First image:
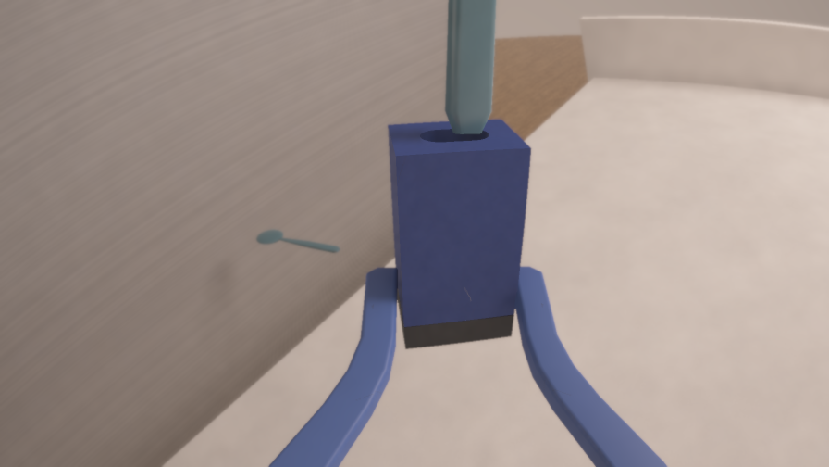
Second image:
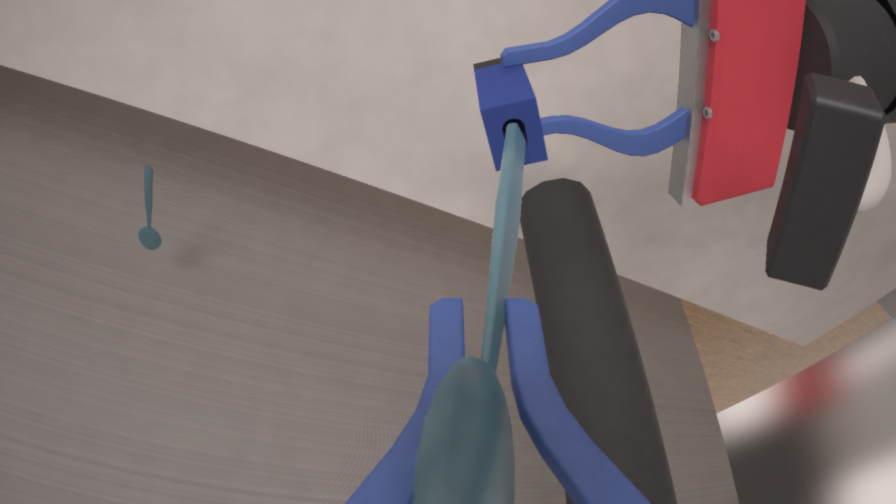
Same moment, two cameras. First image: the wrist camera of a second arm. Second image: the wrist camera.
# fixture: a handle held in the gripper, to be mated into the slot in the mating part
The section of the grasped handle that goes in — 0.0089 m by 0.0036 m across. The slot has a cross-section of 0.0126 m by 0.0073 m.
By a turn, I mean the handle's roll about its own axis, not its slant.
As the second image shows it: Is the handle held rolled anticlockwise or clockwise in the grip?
Anticlockwise

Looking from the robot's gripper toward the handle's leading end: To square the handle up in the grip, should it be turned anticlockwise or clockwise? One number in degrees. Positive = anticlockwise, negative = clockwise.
-30

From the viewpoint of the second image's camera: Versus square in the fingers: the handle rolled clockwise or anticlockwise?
Anticlockwise
